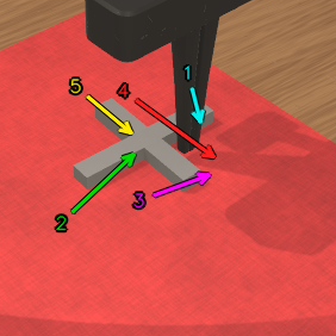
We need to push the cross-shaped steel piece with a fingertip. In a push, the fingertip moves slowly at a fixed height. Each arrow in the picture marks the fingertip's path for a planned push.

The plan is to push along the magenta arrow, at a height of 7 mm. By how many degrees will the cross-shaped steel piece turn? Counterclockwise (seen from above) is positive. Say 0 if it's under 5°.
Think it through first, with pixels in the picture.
The push goes from (154, 195) to (208, 175).
In the picture, it goes mostly right.
The center of mass is at (145, 143).
The push's line passes below the center of mass.
Pushing right, below the center of mass, turns it counterclockwise.
Answer: 23
